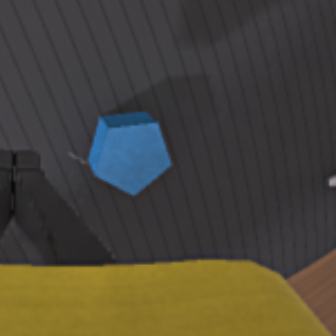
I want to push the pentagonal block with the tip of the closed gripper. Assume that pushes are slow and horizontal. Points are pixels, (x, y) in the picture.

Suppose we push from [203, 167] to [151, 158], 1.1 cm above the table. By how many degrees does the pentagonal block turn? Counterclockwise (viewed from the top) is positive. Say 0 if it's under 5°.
0
